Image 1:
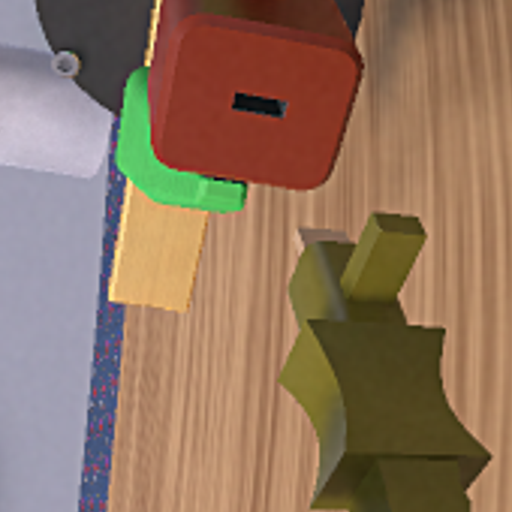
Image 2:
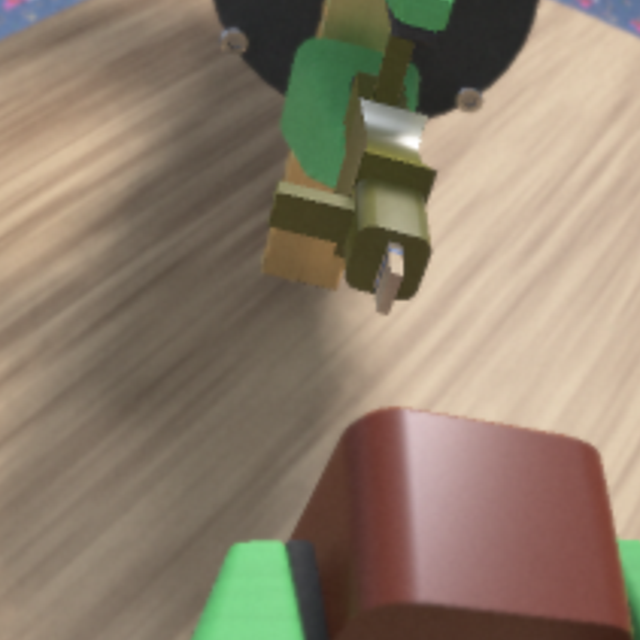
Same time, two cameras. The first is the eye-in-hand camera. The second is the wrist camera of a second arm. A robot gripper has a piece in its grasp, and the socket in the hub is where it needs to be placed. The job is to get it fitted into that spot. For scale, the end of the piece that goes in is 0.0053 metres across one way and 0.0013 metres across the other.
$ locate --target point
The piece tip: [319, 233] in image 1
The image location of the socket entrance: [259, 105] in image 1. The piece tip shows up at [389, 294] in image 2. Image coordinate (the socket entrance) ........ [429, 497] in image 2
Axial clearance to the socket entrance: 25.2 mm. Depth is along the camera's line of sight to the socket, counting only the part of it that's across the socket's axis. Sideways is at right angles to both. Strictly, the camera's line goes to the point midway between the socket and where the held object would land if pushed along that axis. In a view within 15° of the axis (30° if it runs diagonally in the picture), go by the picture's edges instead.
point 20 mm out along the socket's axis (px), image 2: [407, 313]
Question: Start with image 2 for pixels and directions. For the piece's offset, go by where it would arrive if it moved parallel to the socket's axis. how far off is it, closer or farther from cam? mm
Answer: farther, 2.7 mm
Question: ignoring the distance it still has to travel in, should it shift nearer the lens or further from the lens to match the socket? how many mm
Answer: nearer the lens, 2.7 mm
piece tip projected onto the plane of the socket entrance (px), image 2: [413, 516]
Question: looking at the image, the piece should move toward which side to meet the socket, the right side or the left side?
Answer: the right side
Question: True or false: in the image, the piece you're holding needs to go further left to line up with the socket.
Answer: False
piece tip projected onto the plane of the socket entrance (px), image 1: [285, 107]
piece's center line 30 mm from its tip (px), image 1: [405, 499]
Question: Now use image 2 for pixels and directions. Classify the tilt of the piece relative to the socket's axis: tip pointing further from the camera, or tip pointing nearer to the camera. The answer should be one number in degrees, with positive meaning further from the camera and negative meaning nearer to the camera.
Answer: -10.8
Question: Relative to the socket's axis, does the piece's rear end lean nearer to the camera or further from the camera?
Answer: further
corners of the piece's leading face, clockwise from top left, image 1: [296, 226], [346, 230], [341, 240], [292, 236]
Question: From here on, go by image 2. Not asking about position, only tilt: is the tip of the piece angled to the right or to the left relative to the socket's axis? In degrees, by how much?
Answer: left, 2.7 degrees
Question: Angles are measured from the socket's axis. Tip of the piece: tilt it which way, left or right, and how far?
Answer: 2.7° to the right
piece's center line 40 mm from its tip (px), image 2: [375, 115]
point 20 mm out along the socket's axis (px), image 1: [282, 200]
